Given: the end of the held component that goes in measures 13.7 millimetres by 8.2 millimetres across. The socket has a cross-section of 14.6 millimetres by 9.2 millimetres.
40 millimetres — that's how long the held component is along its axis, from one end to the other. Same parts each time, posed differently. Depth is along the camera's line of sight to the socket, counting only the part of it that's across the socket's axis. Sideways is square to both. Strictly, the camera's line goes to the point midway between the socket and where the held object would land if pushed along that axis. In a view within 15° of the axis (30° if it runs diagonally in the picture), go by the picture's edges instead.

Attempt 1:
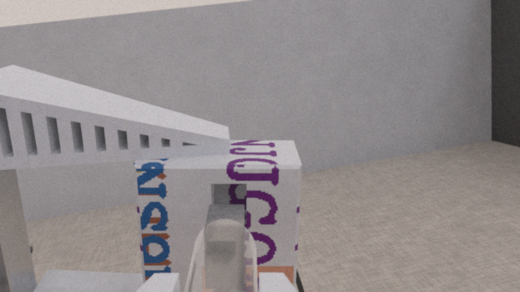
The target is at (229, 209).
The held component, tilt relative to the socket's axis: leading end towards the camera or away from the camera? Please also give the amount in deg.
0 degrees
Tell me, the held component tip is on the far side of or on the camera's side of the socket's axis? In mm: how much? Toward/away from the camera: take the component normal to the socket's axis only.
0 mm
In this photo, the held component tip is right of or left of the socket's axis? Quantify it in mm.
0 mm
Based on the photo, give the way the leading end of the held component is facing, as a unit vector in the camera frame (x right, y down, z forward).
[-0.03, -0.32, 0.95]

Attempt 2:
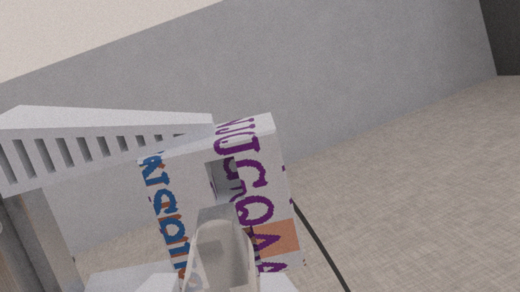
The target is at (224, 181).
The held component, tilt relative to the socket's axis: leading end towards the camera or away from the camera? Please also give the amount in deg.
0 degrees
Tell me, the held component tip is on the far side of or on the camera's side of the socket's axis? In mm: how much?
0 mm
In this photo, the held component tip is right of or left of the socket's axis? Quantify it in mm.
0 mm
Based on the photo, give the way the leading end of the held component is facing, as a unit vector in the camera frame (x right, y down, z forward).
[-0.05, -0.32, 0.95]

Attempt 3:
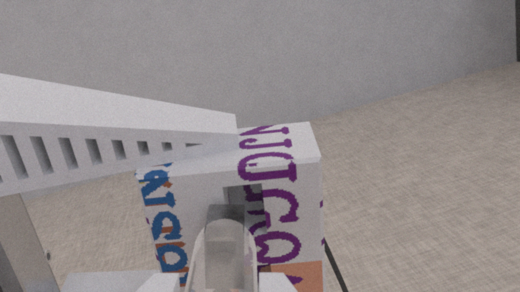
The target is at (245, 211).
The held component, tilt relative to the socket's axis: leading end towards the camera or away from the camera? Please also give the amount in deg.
Away, 8 degrees
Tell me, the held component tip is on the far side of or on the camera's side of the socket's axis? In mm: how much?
Far side, 4 mm
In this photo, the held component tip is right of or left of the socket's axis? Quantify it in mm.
Left, 4 mm
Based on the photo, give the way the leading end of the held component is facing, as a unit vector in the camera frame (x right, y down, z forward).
[-0.03, -0.32, 0.95]

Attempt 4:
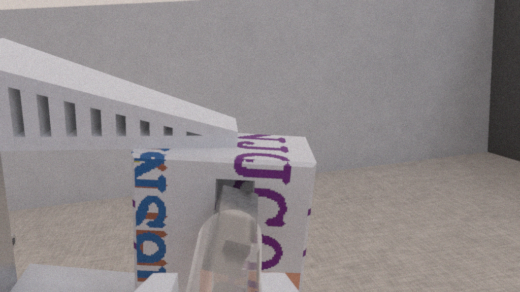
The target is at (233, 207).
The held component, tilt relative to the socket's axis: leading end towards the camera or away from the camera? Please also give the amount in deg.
Towards, 9 degrees
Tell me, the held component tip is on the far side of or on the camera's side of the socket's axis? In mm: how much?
0 mm
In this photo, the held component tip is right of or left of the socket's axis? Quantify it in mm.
0 mm
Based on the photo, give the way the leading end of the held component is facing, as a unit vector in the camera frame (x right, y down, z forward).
[0.01, -0.47, 0.89]

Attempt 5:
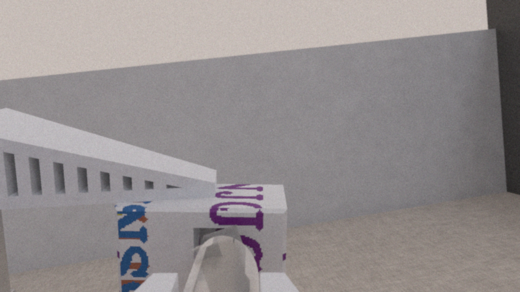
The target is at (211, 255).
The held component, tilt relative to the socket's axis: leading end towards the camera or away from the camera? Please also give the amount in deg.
Away, 6 degrees
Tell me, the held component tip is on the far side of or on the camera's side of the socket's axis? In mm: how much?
Camera's side, 3 mm
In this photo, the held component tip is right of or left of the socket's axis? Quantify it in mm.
Right, 4 mm
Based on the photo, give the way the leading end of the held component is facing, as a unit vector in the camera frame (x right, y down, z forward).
[-0.02, -0.09, 1.00]

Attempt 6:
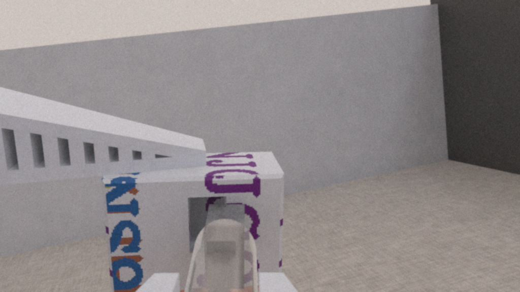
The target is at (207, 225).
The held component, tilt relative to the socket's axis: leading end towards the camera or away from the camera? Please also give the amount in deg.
Towards, 4 degrees
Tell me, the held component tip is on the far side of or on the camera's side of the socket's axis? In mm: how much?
0 mm
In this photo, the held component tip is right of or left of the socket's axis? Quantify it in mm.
Right, 5 mm
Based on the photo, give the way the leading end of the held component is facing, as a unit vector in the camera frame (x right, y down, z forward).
[-0.03, -0.32, 0.95]

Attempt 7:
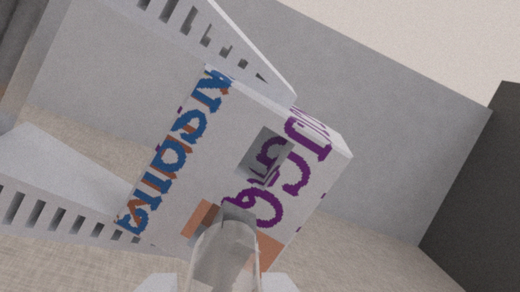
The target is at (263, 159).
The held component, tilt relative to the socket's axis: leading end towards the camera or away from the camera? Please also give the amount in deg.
Towards, 1 degree
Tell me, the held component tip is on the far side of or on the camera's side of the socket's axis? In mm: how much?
Far side, 16 mm
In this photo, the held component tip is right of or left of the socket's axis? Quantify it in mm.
Left, 7 mm
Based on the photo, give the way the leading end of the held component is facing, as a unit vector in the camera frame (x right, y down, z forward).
[-0.03, -0.32, 0.95]

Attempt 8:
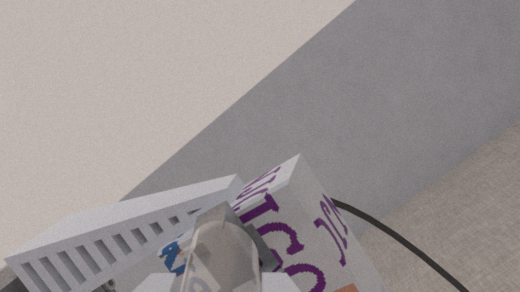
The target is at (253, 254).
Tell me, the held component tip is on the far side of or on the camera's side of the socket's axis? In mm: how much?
Camera's side, 5 mm
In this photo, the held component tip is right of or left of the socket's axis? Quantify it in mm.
Left, 9 mm
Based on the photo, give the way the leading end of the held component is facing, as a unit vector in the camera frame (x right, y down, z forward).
[-0.03, -0.32, 0.95]
